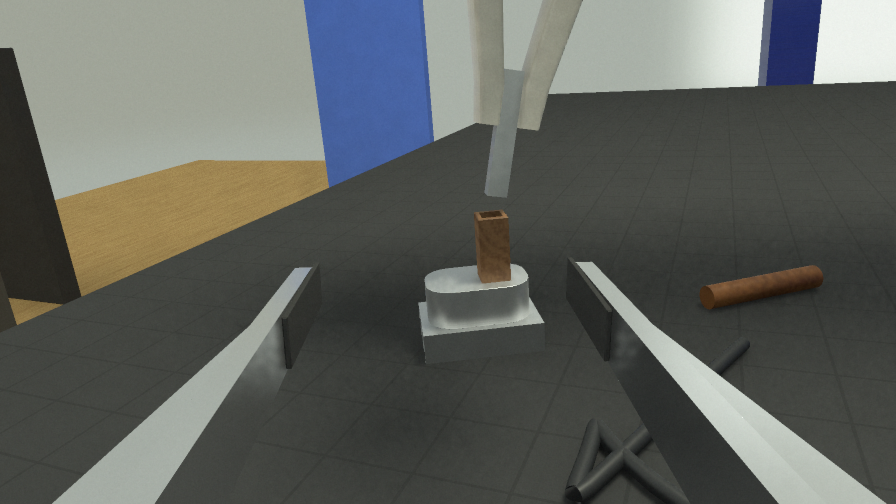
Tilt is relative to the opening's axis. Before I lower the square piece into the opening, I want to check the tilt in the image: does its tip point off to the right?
No

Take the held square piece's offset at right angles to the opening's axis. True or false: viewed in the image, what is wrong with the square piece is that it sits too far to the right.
True

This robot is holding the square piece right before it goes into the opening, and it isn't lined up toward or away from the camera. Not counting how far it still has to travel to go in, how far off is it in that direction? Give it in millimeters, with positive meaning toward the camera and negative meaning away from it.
-4.9 mm

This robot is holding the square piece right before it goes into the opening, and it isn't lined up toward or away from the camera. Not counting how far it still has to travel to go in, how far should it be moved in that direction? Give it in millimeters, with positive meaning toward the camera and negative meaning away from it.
+4.9 mm

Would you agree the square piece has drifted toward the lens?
No

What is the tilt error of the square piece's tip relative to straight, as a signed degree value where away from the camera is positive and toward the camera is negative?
-6.3°
